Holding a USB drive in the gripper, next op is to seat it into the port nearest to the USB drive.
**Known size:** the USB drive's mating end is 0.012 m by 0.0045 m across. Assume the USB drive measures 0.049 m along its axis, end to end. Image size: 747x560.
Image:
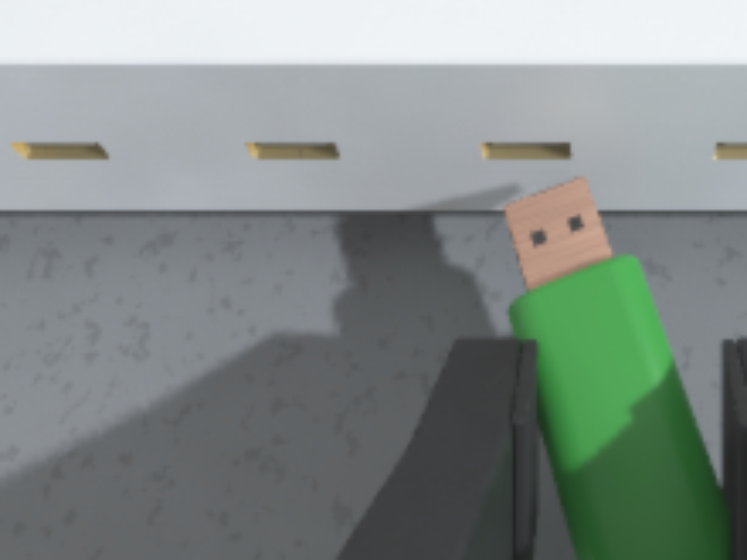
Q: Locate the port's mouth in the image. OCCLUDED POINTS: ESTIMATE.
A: [526, 150]
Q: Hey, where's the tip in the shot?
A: [544, 194]
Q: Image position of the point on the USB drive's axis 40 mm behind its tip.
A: [651, 528]
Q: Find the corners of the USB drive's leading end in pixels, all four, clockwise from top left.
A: [502, 205], [584, 174], [584, 184], [504, 214]
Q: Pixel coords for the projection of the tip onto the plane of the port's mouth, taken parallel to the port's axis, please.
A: [546, 158]
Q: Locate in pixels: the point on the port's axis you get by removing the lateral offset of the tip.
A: [524, 187]
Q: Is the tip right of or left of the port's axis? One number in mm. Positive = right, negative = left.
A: 2.9
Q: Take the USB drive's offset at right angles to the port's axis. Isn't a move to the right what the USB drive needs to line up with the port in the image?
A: No
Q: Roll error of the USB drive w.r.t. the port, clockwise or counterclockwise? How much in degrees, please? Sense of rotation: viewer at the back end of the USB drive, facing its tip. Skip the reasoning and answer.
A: 0°
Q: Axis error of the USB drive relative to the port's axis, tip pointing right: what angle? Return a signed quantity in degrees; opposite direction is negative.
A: -21
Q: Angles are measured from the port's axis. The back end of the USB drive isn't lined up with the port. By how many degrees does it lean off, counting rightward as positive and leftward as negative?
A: +21°
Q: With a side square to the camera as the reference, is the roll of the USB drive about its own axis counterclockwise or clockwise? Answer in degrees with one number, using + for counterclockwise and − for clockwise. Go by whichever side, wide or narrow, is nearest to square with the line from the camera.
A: -4
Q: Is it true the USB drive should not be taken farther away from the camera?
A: Yes
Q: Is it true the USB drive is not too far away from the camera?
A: No
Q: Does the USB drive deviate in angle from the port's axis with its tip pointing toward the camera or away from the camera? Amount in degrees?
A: toward, 5°
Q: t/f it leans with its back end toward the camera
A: false
